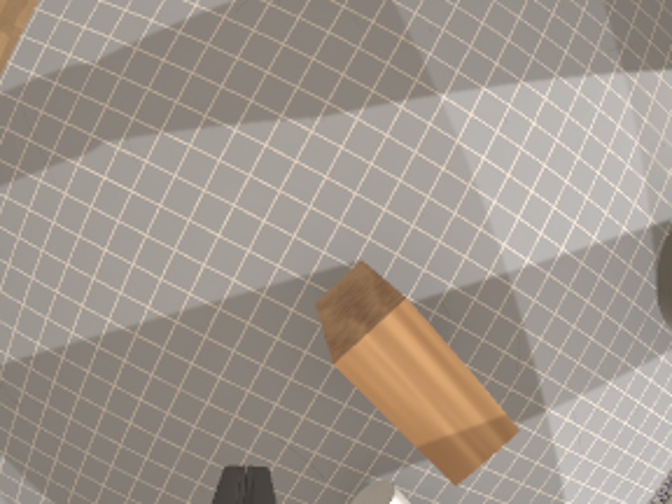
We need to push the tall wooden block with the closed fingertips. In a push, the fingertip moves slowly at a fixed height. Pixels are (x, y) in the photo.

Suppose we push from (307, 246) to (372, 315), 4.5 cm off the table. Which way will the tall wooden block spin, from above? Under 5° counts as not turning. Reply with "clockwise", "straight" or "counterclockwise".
straight
